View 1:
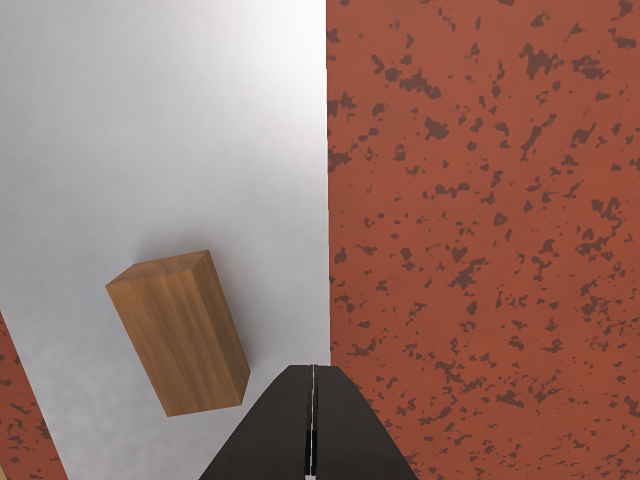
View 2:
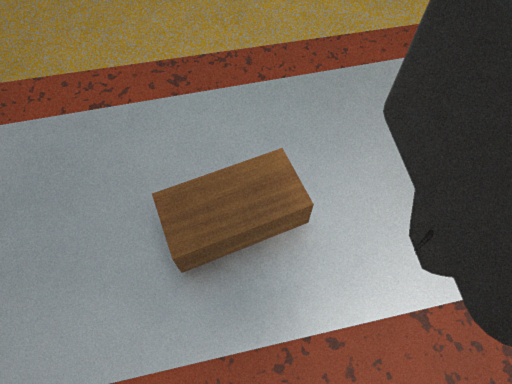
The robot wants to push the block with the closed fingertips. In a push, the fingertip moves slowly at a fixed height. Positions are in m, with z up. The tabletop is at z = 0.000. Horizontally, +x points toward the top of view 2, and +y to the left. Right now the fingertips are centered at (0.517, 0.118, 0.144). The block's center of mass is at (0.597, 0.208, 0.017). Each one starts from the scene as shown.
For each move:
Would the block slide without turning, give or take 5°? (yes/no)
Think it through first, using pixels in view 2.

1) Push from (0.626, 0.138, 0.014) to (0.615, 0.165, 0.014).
Center of mass: (233, 208)
Path: (315, 180) to (285, 191)
The line of the push goes through the center of mass.
That leaves almost no lever to turn it.
Answer: yes

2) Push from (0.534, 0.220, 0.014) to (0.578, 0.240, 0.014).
Center of mass: (233, 208)
Path: (215, 286) to (193, 231)
Looking along the push, its line passes 0.037 m left of the center of mass.
Pushing on the left turns it clockwise.
Answer: no

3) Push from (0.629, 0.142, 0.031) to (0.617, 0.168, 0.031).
Center of mass: (233, 208)
Path: (314, 166) to (282, 179)
Looking along the push, its line passes 0.001 m right of the center of mass.
That leaves almost no lever to turn it.
Answer: yes

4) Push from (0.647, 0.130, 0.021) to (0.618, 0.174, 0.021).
Center of mass: (233, 208)
Path: (324, 155) to (274, 184)
Looking along the push, its line passes 0.001 m left of the center of mass.
That leaves almost no lever to turn it.
Answer: yes
